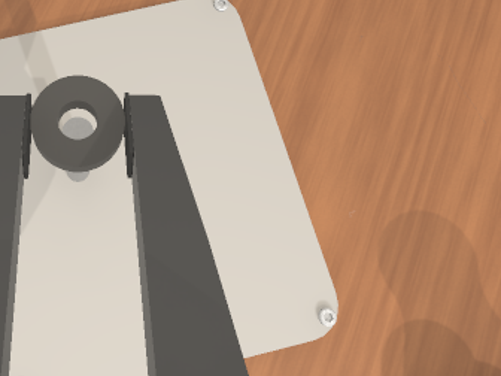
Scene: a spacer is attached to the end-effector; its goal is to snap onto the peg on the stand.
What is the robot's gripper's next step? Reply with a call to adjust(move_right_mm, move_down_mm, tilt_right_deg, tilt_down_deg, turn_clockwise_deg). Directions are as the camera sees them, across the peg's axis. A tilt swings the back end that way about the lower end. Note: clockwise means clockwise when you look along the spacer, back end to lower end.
adjust(0.0, 0.4, 0, 3, 0)
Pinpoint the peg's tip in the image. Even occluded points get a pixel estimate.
(77, 132)
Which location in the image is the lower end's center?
(77, 127)
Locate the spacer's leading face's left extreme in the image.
(32, 127)
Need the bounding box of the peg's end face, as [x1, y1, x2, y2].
[61, 117, 93, 148]
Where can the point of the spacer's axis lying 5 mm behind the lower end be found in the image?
(77, 121)
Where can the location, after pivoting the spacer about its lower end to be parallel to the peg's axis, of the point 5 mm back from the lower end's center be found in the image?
(77, 122)
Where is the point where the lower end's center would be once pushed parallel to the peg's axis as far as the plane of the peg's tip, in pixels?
(77, 130)
